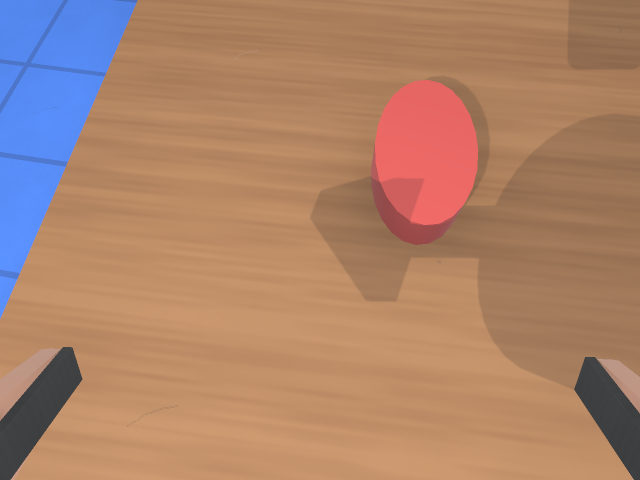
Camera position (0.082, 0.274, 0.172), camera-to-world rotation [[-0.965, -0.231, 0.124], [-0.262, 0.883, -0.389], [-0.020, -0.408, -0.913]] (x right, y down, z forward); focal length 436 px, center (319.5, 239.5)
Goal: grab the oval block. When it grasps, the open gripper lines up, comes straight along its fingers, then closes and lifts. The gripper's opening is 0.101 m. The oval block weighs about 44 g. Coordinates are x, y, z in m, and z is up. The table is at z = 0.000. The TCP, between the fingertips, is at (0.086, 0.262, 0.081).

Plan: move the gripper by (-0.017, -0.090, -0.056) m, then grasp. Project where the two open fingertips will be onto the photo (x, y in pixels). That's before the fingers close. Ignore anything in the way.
(298, 171) and (556, 173)

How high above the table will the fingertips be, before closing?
0.025 m

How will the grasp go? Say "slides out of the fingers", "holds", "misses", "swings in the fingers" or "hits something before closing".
misses

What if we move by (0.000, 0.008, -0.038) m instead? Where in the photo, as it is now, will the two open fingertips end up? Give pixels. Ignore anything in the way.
(137, 412) and (503, 421)

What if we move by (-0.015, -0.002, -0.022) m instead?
(183, 383) and (595, 392)
